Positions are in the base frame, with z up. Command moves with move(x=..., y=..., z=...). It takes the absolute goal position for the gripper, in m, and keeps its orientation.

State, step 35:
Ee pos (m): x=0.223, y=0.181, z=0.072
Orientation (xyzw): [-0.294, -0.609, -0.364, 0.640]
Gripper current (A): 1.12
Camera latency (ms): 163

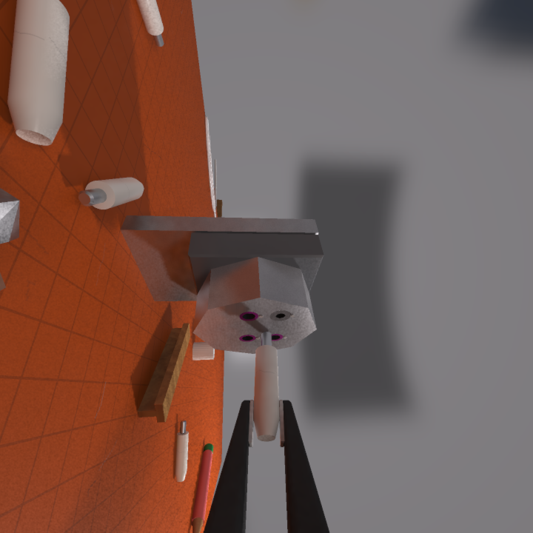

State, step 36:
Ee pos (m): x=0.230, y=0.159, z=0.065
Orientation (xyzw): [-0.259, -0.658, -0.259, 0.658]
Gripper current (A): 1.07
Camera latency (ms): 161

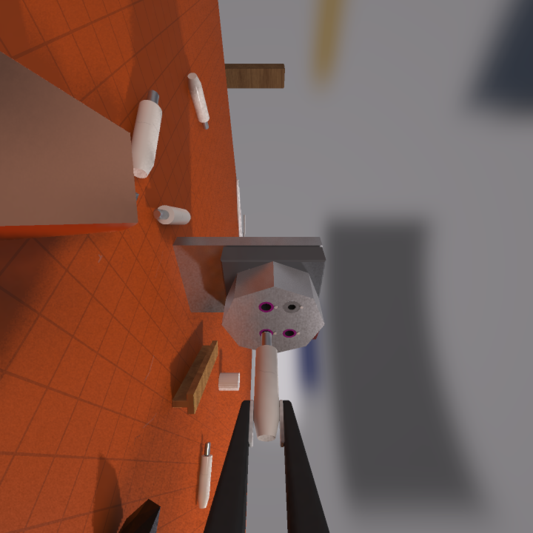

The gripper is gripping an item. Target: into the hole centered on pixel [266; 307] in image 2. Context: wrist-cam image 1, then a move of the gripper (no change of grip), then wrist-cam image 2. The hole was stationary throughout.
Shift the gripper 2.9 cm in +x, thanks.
move(x=0.259, y=0.159, z=0.065)
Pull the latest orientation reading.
[-0.259, -0.658, -0.259, 0.658]
